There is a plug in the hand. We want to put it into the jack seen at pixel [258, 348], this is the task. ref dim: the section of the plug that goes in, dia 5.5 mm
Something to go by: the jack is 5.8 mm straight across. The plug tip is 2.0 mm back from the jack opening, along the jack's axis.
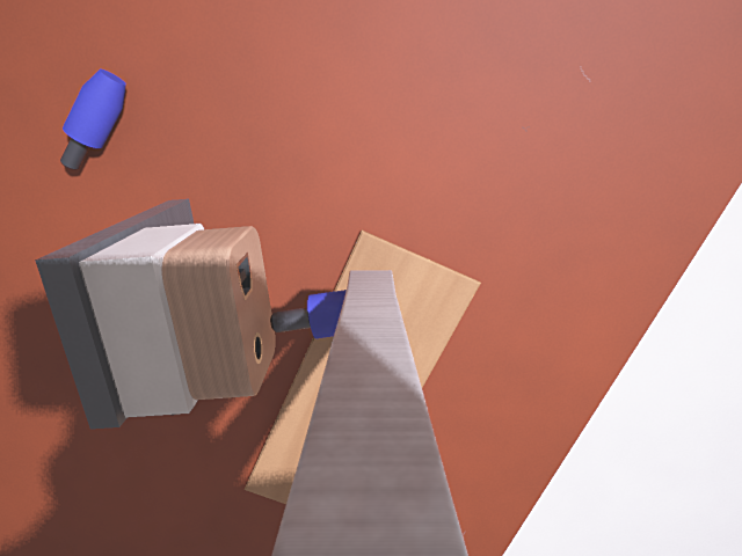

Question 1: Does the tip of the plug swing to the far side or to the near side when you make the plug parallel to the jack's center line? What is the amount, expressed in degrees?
near side, 2°
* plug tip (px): (272, 322)
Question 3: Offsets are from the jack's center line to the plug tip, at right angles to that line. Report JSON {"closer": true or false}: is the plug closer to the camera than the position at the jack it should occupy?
{"closer": false}
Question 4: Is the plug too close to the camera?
No.
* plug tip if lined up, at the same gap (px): (266, 347)
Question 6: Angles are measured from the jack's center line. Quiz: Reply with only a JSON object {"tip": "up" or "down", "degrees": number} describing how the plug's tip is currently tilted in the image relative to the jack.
{"tip": "down", "degrees": 4}
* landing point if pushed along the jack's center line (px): (265, 323)
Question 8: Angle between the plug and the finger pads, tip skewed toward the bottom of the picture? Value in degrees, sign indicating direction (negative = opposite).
+9
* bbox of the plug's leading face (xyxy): [270, 315, 274, 330]
